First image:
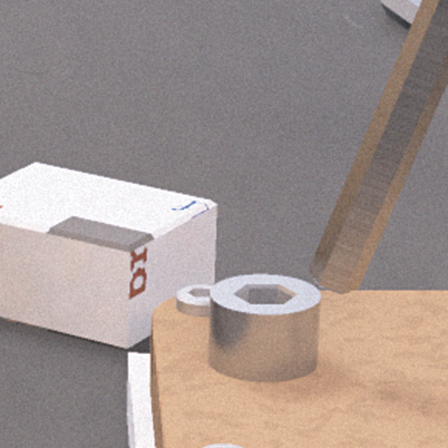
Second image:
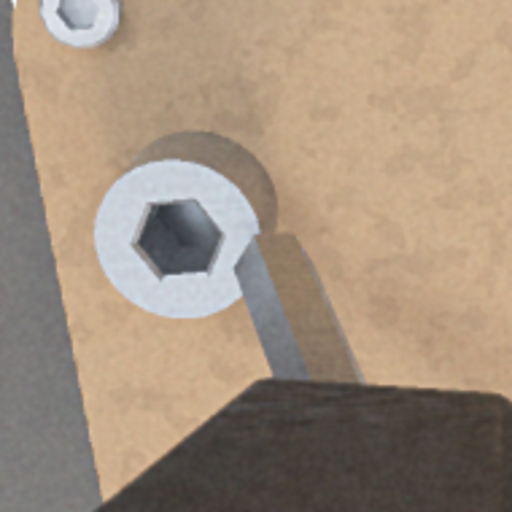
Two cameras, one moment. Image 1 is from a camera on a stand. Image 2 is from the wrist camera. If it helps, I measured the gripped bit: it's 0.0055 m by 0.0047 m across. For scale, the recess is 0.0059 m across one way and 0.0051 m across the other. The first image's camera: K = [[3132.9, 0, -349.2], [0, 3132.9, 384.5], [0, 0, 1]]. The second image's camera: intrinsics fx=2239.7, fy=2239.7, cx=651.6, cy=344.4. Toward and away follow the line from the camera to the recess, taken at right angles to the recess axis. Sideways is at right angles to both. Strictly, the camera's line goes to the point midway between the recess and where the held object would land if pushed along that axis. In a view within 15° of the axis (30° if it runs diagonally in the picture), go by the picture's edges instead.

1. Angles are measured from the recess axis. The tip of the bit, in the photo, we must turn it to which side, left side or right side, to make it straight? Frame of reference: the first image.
right

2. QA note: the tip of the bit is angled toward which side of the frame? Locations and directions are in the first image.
Left

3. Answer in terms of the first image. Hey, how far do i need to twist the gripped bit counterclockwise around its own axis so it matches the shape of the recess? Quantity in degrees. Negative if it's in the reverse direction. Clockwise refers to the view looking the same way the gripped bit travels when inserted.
9.4

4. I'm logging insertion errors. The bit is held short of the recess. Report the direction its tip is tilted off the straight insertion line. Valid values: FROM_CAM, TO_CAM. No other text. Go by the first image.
FROM_CAM

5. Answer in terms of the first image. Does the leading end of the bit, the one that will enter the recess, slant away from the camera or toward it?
away

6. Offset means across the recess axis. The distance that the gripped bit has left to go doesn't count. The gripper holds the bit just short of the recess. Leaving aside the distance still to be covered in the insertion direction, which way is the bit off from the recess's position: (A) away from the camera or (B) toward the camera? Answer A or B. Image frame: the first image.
B

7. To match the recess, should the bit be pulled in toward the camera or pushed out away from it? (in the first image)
Pushed out
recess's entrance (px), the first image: (265, 294)
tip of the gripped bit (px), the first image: (332, 282)
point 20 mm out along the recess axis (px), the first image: (272, 110)
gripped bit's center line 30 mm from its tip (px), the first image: (441, 26)
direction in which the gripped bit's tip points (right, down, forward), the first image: [-0.25, 0.82, 0.52]
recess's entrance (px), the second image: (178, 240)
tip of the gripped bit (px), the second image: (272, 264)
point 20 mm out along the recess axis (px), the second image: (112, 345)
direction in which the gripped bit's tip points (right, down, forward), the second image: [-0.31, -0.43, 0.85]
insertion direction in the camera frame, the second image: [0.00, -0.36, 0.93]
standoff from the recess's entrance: 2.0 mm
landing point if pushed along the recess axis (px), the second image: (277, 254)
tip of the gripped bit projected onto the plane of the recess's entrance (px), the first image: (331, 300)

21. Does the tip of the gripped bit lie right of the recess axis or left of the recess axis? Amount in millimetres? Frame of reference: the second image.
right, 6.3 mm

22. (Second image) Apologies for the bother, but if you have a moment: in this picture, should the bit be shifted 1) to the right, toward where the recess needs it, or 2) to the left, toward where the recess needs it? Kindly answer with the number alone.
2

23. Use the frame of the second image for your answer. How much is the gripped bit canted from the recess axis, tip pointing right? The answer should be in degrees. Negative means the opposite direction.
-18.2

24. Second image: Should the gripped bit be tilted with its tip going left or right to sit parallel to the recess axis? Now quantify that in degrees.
right, 18.2°
